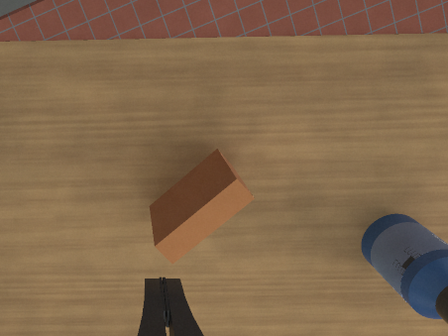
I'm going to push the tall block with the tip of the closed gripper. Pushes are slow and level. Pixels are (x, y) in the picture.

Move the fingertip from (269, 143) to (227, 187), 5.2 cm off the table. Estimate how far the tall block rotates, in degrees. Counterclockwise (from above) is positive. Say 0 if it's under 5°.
0
